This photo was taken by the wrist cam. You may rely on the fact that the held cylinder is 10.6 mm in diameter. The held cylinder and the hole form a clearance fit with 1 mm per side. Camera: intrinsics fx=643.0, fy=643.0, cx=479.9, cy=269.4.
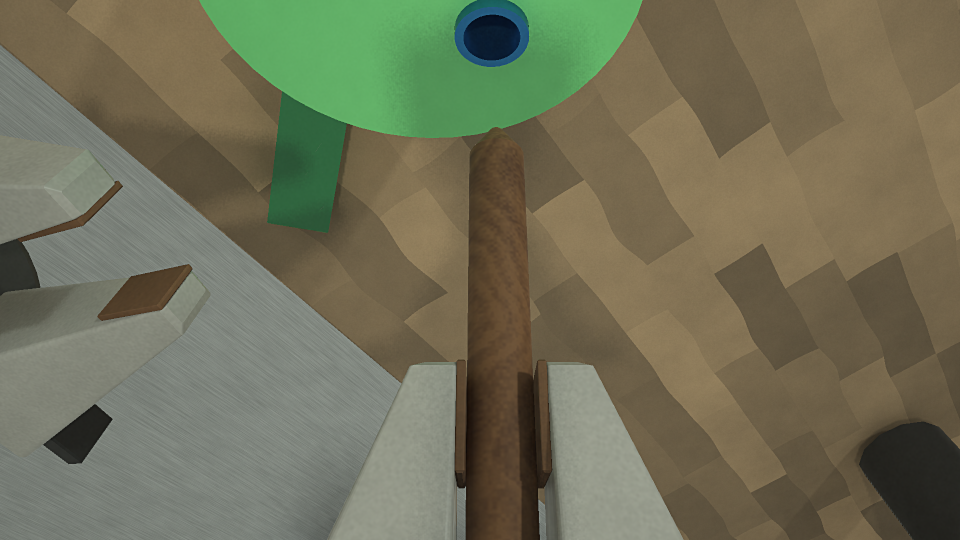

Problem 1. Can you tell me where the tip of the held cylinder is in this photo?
(496, 131)
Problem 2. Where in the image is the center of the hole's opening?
(491, 38)
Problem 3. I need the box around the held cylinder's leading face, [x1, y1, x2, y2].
[489, 127, 502, 135]
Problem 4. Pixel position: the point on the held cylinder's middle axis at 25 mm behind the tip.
(497, 237)
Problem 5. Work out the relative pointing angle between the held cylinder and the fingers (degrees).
0
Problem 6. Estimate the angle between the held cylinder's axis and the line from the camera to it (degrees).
48
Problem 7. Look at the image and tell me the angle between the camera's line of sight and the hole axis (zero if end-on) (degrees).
41
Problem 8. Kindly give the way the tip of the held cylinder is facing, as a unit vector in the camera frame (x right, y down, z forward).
[0.00, -0.87, 0.49]
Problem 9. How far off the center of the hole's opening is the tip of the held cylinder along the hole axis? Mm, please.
26.4 mm
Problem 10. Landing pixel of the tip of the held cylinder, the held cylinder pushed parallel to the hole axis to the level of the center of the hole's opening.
(494, 39)
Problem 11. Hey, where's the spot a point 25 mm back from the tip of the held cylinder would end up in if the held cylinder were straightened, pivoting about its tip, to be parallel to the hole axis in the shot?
(497, 237)
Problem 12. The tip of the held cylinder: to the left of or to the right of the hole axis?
right
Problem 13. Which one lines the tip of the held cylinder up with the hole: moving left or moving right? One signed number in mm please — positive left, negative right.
0.6
